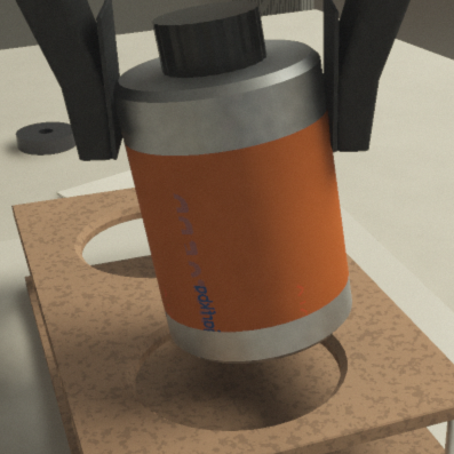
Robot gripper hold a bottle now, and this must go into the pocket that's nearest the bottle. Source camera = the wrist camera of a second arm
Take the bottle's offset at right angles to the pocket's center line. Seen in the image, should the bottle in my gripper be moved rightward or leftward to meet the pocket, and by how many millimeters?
Leftward, 7.3 mm
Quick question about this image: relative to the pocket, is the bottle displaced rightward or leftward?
It's displaced rightward.
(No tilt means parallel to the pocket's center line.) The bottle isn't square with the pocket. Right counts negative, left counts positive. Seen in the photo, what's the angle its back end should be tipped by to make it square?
-8°
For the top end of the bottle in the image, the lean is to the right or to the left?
left
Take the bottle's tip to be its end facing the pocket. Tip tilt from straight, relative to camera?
3° toward the camera.
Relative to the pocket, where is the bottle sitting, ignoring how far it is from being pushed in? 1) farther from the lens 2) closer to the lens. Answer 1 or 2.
1
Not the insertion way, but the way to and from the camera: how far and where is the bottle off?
3.3 mm too far from the camera
